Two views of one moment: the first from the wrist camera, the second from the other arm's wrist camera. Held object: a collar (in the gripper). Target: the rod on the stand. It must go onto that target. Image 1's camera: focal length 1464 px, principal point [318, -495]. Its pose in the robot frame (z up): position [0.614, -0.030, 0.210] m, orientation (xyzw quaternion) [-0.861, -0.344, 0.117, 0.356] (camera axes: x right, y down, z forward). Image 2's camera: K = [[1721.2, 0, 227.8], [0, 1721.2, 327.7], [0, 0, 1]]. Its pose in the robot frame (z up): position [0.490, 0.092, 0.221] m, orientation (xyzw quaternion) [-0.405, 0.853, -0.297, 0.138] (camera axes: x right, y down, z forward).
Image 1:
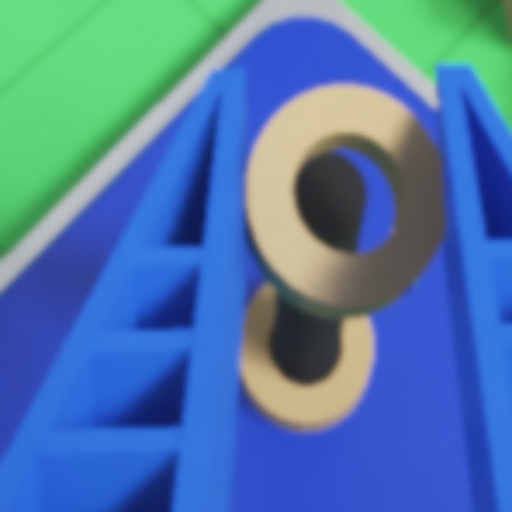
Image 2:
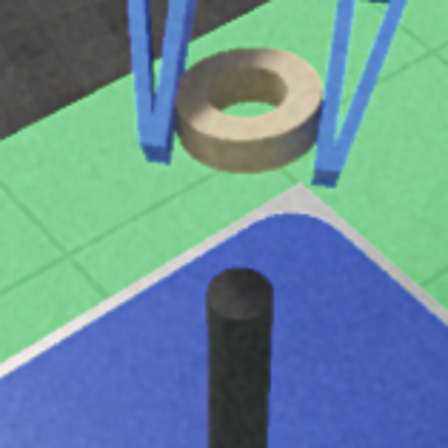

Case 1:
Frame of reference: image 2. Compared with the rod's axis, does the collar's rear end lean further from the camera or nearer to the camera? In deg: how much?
6° further
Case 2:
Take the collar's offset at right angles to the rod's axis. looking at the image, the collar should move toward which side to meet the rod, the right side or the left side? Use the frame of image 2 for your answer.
the left side
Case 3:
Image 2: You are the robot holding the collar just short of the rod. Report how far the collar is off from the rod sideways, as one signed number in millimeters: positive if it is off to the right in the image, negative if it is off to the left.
+0.7 mm
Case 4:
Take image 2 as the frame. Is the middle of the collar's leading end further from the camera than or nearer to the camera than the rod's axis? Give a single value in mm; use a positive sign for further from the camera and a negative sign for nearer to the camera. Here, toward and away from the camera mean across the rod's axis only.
7.6
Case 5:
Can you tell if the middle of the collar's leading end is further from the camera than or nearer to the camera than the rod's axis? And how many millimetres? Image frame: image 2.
7.6 mm further
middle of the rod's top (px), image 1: [325, 193]
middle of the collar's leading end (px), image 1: [339, 207]
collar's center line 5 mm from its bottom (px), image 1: [348, 191]
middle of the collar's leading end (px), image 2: [249, 128]
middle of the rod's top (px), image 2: [240, 292]
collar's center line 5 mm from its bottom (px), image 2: [247, 92]
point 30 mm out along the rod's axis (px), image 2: [243, 105]
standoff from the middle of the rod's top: 19.1 mm
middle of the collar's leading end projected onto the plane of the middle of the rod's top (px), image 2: [247, 243]
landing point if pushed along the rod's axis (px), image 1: [328, 283]
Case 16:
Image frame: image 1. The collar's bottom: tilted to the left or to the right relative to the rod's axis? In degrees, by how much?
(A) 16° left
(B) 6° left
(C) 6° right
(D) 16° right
B
